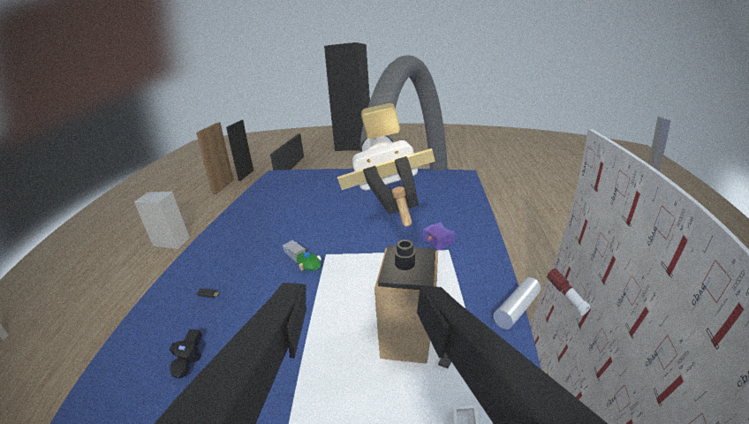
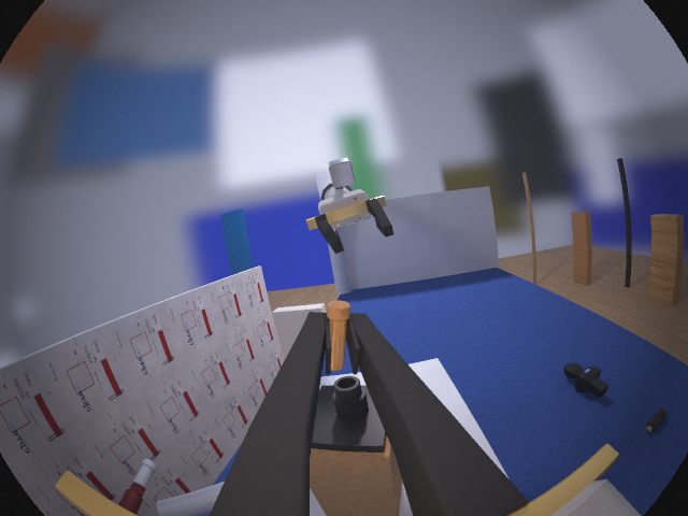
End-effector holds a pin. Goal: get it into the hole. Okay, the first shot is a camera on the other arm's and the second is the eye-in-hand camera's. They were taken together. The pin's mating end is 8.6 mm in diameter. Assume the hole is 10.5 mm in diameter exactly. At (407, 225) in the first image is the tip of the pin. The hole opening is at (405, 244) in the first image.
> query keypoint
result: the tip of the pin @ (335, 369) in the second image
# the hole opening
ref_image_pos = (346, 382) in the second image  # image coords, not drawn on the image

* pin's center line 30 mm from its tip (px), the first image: (399, 196)
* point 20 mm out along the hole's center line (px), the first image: (405, 225)
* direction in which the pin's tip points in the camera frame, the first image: [0.29, 0.85, 0.44]
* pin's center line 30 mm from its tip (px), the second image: (338, 317)
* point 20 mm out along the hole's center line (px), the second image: (340, 353)
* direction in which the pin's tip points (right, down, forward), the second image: [-0.06, 0.98, 0.17]
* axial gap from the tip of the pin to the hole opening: 15 mm
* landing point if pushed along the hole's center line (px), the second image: (340, 391)
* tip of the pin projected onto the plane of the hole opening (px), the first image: (407, 239)
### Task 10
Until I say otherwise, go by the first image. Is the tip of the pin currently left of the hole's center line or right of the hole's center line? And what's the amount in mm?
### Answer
right, 3 mm
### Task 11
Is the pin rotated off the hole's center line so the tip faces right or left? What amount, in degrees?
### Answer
right, 13.3 deg
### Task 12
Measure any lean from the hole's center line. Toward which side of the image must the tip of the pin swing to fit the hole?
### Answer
Left
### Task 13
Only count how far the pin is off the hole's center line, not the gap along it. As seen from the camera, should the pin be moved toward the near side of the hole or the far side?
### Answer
near
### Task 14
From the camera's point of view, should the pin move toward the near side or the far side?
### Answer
Toward the near side.
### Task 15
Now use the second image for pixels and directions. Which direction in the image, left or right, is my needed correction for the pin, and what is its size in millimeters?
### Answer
Right, 4 mm
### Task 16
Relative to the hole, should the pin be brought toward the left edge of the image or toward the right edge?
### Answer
It should be brought toward the right edge.
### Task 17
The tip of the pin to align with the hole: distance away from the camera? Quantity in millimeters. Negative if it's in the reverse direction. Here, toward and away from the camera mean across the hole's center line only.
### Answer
7
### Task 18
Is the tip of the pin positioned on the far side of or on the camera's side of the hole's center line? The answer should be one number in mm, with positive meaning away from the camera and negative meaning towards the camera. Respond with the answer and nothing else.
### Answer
-7
